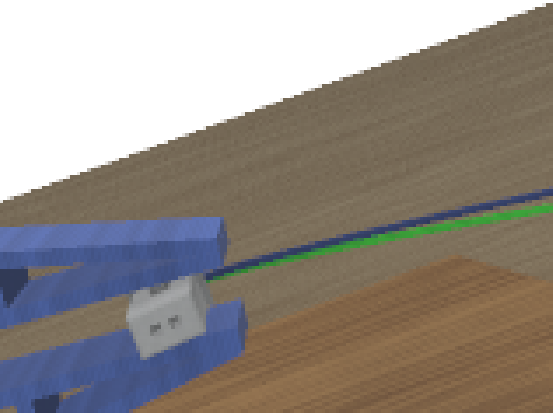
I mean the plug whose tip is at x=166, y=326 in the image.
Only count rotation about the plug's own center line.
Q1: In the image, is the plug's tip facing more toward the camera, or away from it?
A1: Toward

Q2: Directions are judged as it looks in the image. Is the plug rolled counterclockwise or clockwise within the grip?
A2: Counterclockwise
